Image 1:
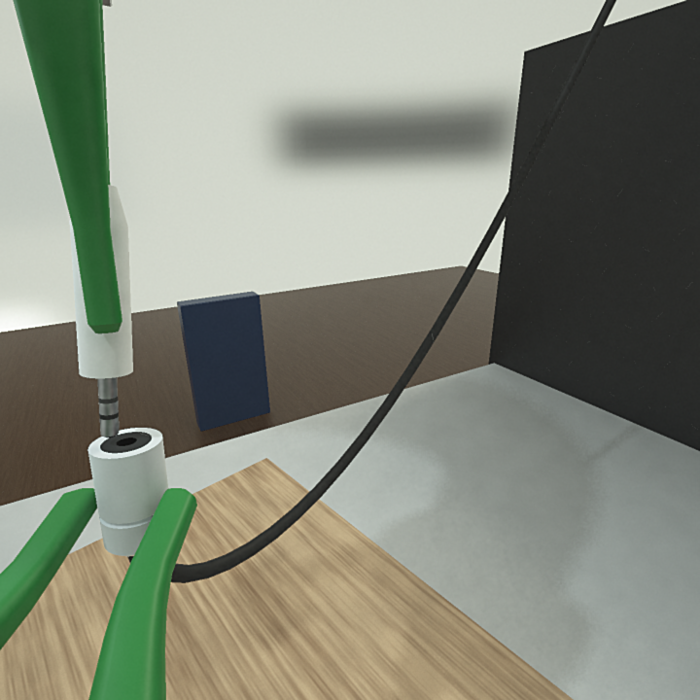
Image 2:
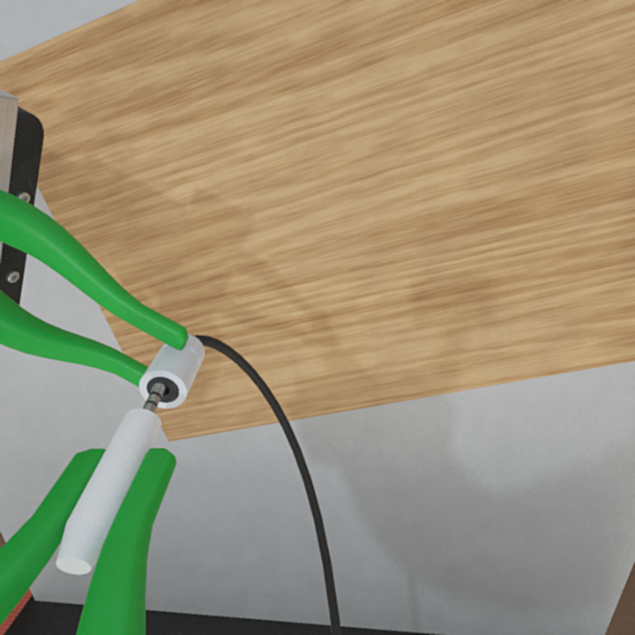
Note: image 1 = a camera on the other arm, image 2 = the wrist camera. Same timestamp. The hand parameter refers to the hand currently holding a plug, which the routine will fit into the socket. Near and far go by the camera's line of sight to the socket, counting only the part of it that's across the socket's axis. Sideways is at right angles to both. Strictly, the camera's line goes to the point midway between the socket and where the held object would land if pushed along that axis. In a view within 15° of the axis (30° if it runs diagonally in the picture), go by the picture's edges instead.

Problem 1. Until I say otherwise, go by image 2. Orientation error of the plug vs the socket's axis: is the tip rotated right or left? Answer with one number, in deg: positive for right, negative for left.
-3
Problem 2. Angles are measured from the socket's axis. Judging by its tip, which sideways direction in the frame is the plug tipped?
Left
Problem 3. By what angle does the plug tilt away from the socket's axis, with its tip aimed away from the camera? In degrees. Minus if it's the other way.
-4
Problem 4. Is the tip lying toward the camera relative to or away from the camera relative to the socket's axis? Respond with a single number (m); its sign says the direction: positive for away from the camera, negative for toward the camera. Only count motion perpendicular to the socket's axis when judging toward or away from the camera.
-0.003
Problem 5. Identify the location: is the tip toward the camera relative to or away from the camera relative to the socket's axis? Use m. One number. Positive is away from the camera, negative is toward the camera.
-0.003
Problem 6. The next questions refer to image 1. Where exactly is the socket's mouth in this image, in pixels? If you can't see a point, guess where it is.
(126, 442)
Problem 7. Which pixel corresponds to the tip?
(110, 435)
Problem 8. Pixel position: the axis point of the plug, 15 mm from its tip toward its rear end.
(106, 367)
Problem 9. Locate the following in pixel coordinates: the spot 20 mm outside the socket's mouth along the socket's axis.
(114, 352)
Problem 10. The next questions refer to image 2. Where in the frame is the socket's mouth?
(163, 389)
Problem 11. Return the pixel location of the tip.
(160, 386)
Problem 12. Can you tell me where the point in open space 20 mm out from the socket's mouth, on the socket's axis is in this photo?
(137, 437)
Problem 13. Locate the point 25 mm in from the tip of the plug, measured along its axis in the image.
(126, 455)
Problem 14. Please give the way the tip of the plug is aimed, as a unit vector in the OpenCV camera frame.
[0.00, -0.53, 0.85]
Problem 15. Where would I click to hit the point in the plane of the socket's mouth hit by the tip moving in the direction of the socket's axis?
(162, 382)
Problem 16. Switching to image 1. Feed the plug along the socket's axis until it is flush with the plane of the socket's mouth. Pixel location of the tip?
(111, 444)
